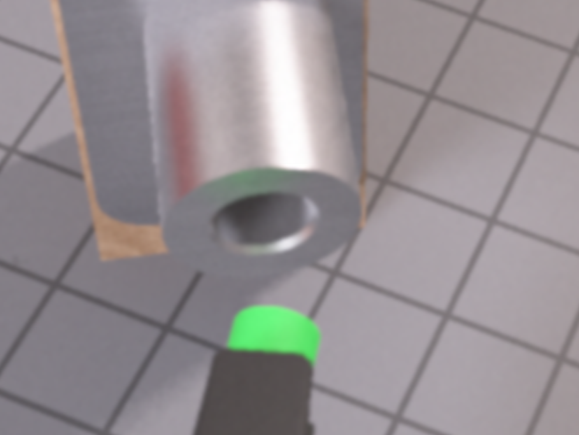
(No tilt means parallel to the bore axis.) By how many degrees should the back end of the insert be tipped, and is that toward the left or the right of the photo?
18°, toward the right.
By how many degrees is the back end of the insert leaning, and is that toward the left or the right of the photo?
18°, toward the left.
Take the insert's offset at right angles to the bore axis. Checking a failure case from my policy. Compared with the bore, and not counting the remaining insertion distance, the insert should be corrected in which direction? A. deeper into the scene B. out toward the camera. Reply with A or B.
B
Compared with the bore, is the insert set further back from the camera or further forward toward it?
Further back
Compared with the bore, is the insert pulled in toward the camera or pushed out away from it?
Pushed out
